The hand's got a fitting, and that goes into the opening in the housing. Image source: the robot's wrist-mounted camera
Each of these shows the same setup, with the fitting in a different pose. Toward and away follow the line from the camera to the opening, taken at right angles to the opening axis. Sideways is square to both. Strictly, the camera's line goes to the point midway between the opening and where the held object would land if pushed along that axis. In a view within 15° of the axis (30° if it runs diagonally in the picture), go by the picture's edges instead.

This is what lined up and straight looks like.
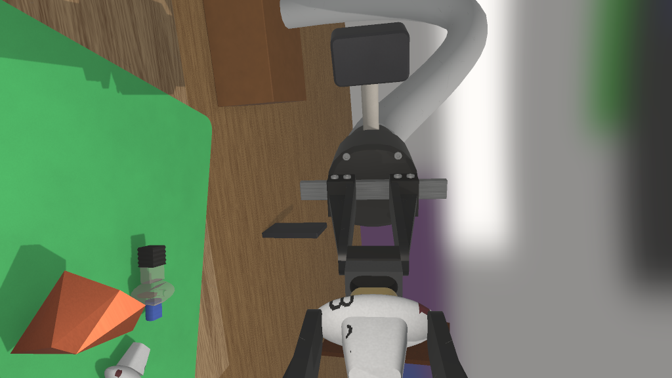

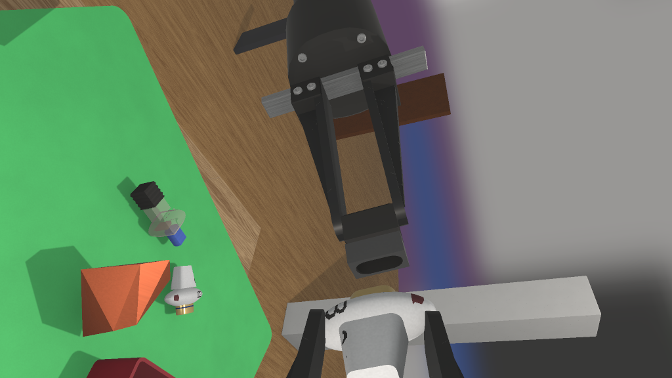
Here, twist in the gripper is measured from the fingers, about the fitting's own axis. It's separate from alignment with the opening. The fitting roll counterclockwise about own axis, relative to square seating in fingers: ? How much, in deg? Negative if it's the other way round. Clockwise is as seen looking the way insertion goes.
14
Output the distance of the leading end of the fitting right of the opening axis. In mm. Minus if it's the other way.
-4
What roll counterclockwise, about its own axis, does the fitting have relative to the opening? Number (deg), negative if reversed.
0
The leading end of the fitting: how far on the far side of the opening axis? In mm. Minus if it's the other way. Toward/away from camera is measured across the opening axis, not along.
1
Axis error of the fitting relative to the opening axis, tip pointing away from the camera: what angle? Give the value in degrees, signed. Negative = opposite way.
33
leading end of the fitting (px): [373, 297]

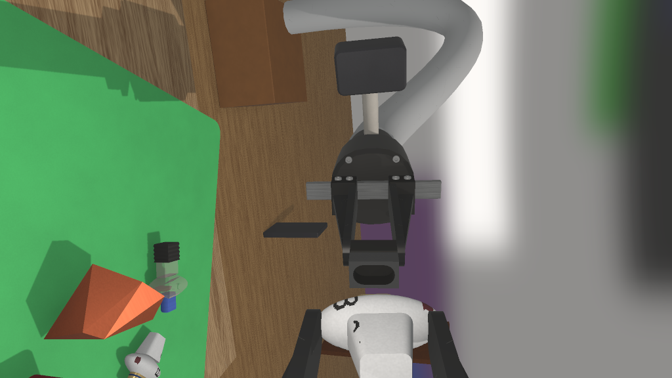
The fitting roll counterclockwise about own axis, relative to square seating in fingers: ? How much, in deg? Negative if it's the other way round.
0
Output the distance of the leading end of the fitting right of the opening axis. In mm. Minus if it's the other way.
0
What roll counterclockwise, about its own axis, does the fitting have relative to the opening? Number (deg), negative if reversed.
0
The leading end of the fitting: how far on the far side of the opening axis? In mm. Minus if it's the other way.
-5
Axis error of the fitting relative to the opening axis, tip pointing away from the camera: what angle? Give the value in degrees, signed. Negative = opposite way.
9
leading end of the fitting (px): [375, 304]

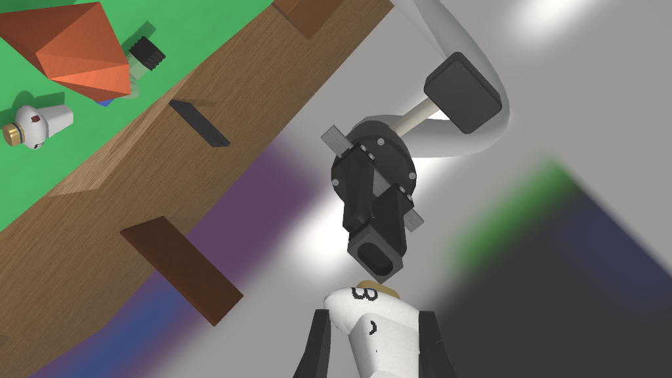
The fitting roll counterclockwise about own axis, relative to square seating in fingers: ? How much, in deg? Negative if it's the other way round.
-29
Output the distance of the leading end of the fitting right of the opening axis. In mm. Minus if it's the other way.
0
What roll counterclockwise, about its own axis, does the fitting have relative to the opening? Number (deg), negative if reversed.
19
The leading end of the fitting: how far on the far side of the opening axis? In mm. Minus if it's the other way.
-2
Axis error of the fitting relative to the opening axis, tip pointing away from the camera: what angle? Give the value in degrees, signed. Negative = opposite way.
-5
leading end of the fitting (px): [377, 293]

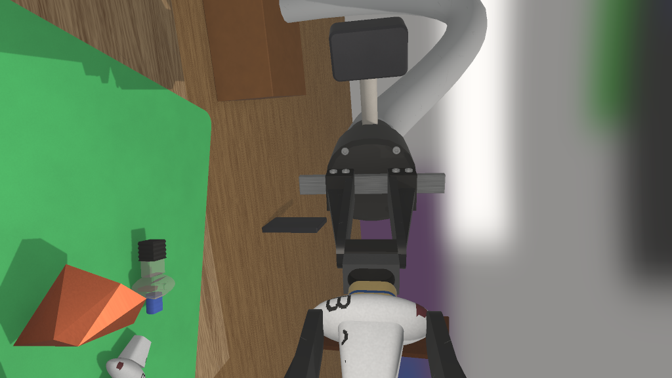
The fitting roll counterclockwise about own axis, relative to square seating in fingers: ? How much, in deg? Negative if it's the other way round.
0
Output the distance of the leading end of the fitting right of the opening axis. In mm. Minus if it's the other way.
0
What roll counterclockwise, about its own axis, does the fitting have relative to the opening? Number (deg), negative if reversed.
0
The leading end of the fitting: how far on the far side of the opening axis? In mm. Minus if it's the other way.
-2
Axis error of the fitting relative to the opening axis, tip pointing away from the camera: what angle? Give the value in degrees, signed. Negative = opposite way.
-10
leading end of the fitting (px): [372, 289]

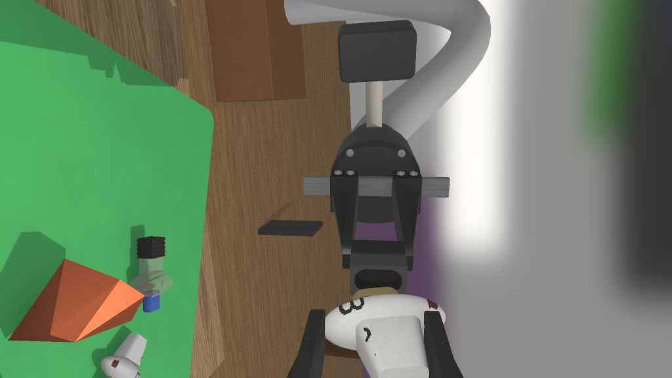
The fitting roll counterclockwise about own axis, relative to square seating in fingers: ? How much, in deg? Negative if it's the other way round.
0
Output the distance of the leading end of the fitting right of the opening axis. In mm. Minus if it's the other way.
-1
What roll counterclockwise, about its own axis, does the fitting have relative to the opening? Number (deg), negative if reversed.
2
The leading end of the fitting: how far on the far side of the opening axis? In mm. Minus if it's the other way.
2
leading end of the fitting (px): [375, 297]

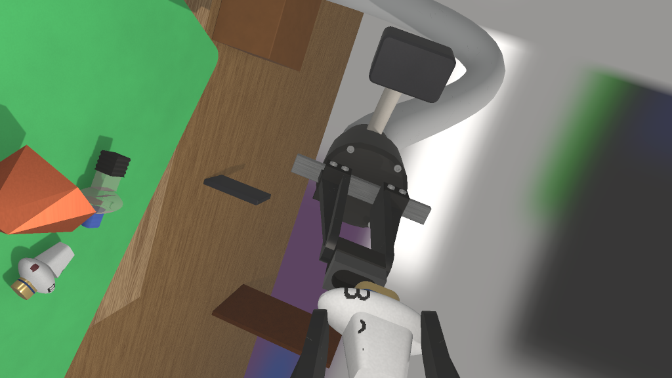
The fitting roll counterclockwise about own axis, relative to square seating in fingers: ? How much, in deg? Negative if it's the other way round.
-25
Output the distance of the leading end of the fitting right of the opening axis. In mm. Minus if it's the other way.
9
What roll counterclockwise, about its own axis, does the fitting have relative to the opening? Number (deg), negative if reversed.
-1
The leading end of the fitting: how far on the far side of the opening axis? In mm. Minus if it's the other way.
-2
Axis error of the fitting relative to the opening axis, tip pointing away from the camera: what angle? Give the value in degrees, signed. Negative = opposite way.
-4
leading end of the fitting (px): [376, 294]

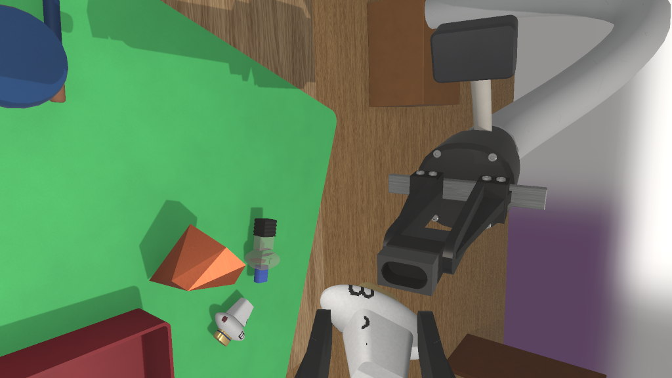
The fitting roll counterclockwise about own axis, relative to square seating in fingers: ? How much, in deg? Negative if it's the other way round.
-31
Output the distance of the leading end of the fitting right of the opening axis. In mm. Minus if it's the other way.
-3
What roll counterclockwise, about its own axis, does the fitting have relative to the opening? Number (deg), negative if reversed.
-31
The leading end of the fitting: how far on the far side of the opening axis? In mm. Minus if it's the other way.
6
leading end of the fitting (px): [376, 297]
